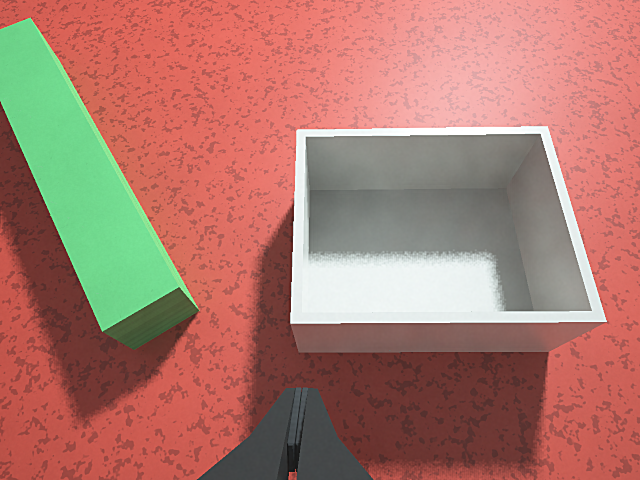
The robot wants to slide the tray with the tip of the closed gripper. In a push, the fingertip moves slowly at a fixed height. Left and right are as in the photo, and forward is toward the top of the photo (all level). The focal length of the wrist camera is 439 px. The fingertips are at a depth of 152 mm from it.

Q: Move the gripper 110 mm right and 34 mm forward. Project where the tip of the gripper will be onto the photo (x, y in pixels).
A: [596, 302]

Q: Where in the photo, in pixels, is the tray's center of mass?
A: [420, 245]

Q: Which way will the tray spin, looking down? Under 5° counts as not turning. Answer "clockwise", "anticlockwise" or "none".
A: anticlockwise

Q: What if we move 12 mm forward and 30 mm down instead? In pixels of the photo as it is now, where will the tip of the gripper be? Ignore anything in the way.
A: [306, 377]

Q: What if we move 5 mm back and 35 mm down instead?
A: [306, 423]

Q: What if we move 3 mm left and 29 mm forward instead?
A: [296, 317]
